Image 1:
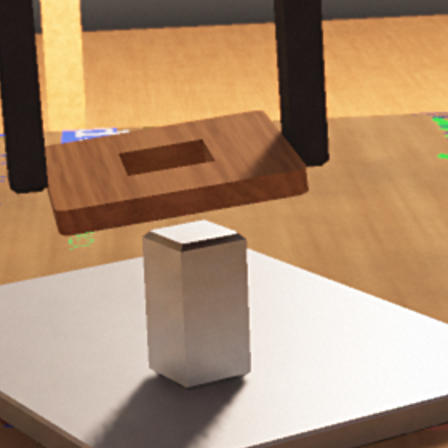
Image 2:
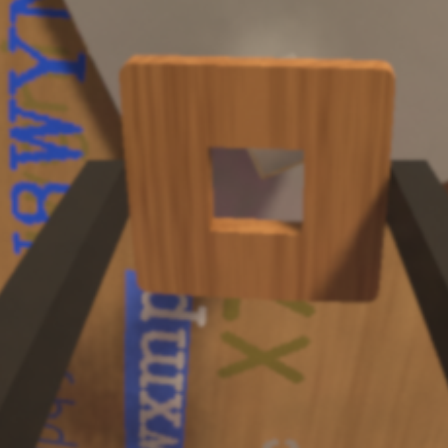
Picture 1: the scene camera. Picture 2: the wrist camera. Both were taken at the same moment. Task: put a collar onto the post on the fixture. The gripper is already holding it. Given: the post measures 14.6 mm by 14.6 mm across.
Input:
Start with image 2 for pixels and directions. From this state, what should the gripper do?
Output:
Swing the collar's back end 6 degrees right and 2 degrees closer to the camera, pivoting on its leading end. Twist it 23 degrees counterclockwise, as seen from its back end. Move the collar 5 mm right and 4 mm closer to the camera. Then guide it straight on.
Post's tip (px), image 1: (193, 231)
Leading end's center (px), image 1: (169, 181)
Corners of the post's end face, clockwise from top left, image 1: (150, 230), (204, 220), (237, 232), (182, 243)
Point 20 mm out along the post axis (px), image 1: (189, 128)
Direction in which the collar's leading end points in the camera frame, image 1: [0.13, 0.94, 0.33]
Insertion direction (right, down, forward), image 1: [0.04, 0.96, 0.27]
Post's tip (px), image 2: (282, 136)
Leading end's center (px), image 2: (258, 179)
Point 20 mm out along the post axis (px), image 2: (287, 178)
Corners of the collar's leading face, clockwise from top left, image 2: (125, 54), (393, 60), (376, 288), (143, 277)
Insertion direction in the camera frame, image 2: [-0.02, -0.29, 0.96]
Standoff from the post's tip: 11 mm
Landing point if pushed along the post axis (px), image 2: (257, 156)
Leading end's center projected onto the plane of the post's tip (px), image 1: (172, 238)
